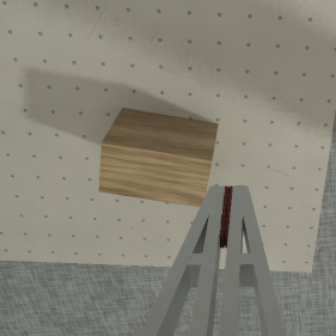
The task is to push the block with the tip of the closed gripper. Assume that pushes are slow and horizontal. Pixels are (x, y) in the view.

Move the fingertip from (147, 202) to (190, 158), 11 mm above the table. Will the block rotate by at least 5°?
Yes
